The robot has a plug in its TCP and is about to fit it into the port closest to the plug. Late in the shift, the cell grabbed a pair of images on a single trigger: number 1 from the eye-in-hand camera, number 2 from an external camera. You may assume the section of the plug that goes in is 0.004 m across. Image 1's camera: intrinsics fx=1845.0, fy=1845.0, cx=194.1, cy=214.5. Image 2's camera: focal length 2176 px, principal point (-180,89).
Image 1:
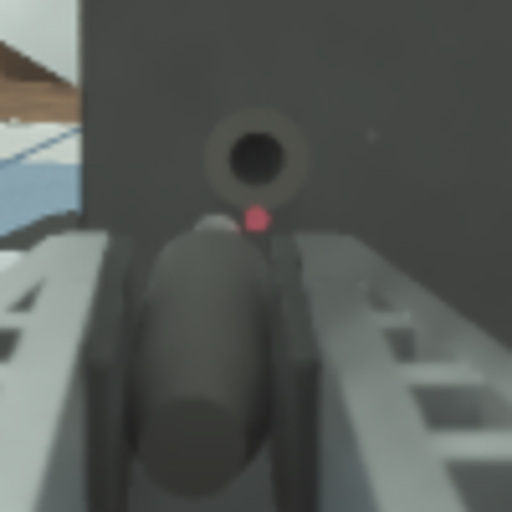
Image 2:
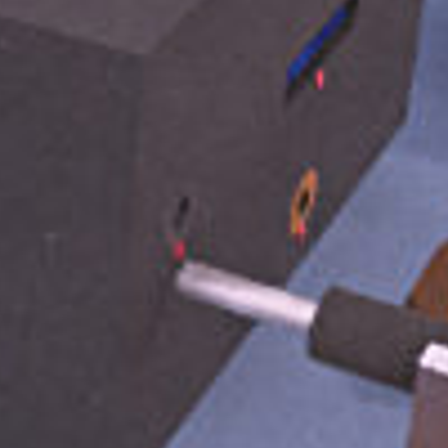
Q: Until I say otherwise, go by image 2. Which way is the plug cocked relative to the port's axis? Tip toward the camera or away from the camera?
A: Away
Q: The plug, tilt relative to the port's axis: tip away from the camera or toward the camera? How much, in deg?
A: Away, 3°
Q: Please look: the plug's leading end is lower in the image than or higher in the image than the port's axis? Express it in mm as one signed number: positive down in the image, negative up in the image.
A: 7.0
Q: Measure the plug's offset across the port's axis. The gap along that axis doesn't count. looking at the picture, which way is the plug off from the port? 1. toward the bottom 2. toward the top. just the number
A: 1
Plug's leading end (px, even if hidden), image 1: (216,235)
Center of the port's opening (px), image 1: (256,159)
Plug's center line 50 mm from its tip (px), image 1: (195,414)
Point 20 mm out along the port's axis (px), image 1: (265,212)
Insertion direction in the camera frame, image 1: [0.00, -0.23, 0.97]
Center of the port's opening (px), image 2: (181,213)
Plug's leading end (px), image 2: (180,275)
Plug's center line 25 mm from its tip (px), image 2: (380,341)
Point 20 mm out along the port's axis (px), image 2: (341,265)
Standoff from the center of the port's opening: 1.9 mm
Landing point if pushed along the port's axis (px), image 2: (165,270)
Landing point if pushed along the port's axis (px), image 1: (216,230)
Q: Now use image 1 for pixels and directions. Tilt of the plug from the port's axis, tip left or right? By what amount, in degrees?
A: Right, 2°
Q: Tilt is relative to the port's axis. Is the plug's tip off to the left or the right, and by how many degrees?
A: The right, 2°
